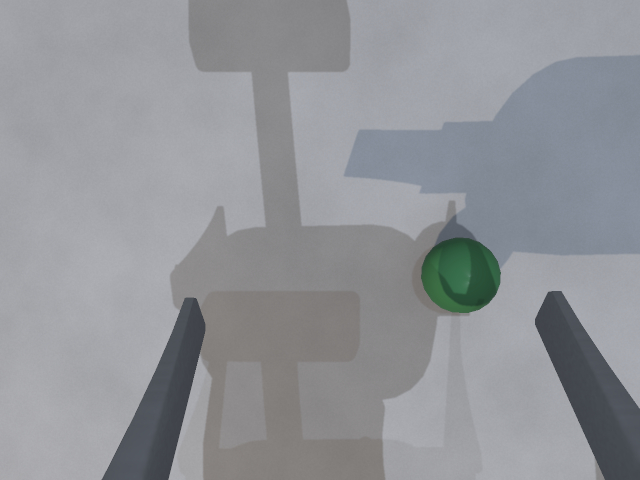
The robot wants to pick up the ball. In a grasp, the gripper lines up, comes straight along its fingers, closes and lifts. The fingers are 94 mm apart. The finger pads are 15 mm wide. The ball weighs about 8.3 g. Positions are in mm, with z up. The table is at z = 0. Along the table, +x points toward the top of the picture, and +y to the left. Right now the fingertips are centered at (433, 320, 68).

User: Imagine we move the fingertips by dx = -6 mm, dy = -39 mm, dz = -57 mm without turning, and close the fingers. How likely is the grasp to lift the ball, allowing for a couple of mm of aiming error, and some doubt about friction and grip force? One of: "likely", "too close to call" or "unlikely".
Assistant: too close to call
